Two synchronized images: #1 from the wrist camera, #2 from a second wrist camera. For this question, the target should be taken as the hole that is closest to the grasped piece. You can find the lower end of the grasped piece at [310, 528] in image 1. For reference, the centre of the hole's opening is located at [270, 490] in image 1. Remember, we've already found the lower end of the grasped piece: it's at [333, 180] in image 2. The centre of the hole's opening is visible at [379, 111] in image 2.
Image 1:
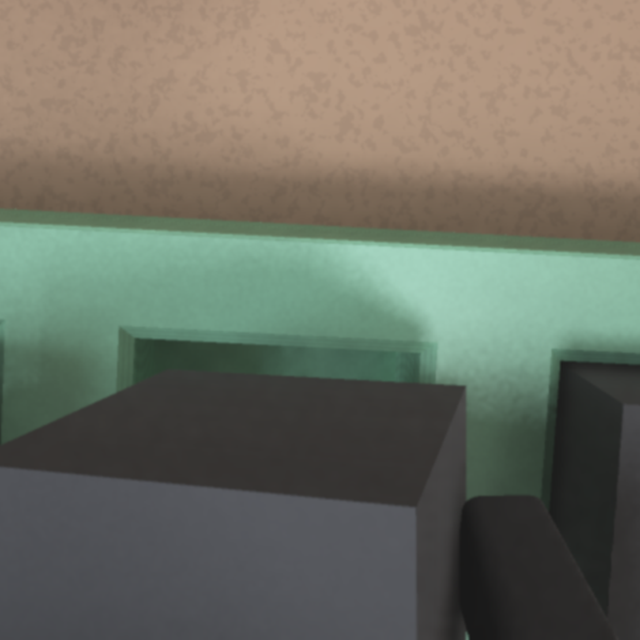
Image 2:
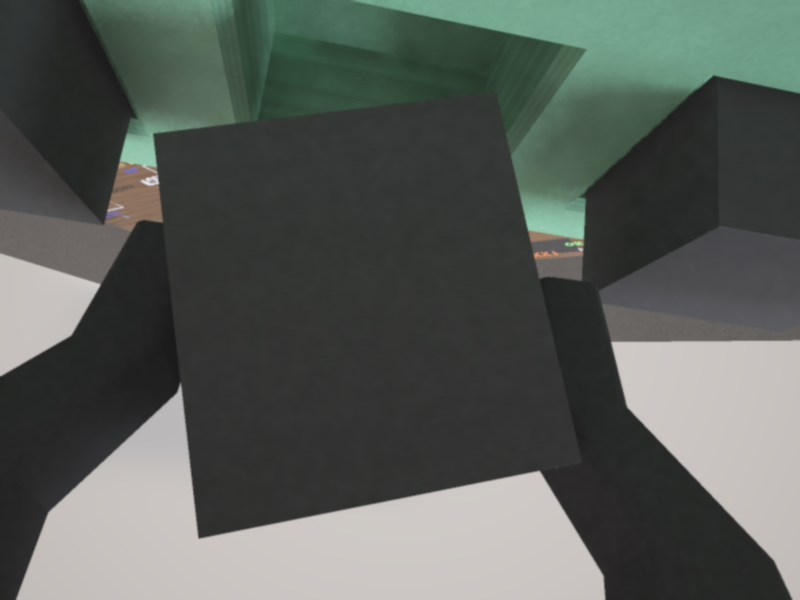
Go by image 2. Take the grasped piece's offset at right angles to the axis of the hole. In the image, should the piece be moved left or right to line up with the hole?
Right

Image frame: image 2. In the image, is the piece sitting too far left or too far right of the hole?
Left

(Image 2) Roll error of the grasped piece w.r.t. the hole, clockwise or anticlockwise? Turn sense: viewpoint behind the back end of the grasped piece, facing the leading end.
anticlockwise

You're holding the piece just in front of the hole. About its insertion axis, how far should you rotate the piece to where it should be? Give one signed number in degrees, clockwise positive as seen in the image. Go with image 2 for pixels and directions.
+4°

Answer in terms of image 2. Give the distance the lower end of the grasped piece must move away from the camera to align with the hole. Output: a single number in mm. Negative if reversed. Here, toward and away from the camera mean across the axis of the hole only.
0.3

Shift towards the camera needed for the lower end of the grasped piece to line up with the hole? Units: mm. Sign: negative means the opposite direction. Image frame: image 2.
-0.3

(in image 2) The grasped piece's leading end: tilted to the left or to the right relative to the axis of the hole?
left

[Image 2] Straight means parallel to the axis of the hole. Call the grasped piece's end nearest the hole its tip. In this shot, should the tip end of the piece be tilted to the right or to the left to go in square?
It should be tilted to the right.

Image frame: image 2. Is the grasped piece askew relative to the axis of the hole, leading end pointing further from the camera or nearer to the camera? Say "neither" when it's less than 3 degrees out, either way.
neither
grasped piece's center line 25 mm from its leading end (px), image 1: [246, 618]
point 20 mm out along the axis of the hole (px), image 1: [268, 550]
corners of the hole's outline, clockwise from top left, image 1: [132, 340], [422, 355], [404, 637], [120, 622]
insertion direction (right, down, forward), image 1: [0.00, -0.06, 1.00]
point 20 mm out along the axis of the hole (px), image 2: [362, 235]
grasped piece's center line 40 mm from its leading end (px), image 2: [380, 459]
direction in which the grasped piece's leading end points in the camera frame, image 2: [-0.18, -0.96, 0.19]
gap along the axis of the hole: 12.4 mm
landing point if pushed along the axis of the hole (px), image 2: [344, 104]
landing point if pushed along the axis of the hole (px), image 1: [306, 493]

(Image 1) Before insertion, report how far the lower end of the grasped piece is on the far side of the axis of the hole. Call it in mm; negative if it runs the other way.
0.7

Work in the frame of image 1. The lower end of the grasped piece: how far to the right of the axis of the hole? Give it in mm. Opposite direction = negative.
5.3

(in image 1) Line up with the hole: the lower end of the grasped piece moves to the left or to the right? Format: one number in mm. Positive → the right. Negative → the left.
-5.3
